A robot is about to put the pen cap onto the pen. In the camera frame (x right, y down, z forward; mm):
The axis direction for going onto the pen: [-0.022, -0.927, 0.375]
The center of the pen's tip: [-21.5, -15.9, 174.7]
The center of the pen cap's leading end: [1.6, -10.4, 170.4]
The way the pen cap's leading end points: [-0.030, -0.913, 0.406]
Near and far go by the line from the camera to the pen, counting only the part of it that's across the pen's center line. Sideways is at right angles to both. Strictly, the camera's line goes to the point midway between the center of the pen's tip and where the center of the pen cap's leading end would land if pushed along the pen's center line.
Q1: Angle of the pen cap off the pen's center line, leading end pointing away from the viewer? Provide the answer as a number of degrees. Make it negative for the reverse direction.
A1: +2.0
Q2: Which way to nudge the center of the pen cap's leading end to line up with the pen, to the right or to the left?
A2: Left
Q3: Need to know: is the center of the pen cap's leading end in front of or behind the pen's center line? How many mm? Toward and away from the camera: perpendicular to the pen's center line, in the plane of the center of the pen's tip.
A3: In front, 3.1 mm
